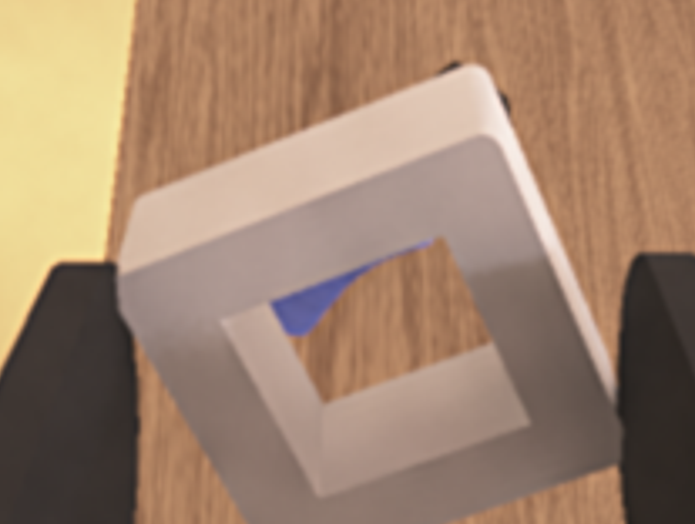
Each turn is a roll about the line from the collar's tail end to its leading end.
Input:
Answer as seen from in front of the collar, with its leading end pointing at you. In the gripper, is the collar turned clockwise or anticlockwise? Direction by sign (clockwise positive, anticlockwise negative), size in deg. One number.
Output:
+23
